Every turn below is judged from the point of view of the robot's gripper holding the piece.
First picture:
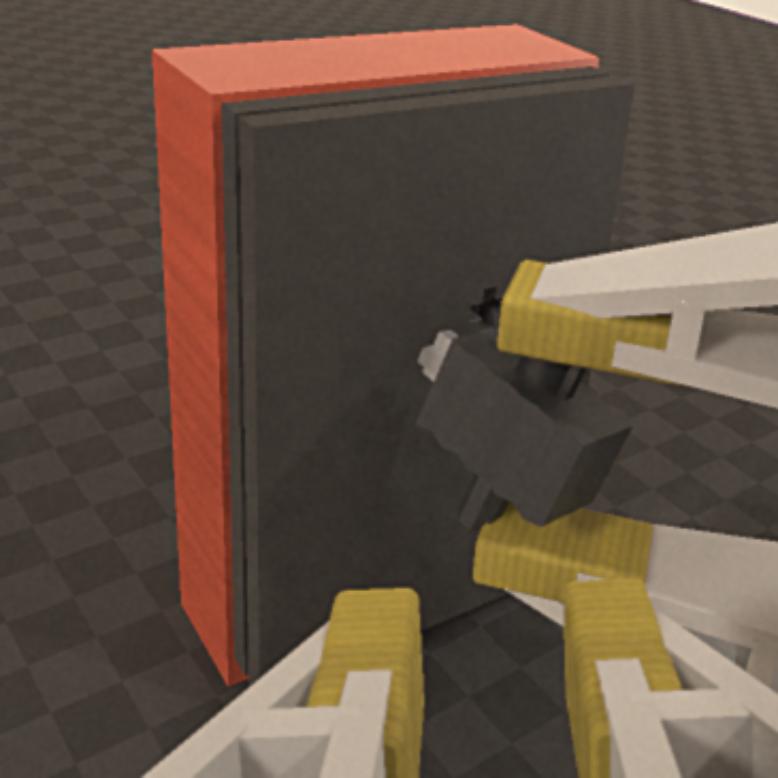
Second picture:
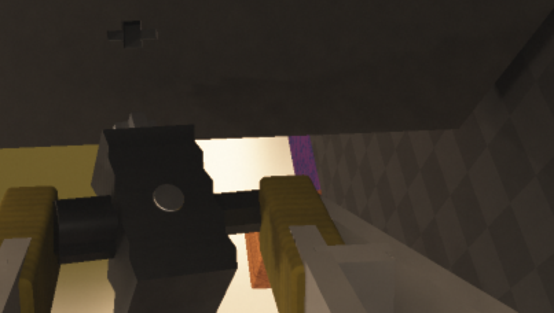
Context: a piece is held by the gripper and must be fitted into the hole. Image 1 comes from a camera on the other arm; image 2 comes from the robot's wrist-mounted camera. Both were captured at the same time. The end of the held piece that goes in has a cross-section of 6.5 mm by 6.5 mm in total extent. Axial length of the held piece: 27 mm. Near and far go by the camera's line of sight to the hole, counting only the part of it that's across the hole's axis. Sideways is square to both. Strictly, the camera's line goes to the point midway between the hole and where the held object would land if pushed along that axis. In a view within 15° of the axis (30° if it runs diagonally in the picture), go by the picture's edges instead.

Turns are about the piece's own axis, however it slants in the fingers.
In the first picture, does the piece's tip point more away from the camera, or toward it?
Away
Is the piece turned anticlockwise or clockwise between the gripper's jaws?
Clockwise
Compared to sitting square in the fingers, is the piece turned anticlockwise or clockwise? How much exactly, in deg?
12° clockwise
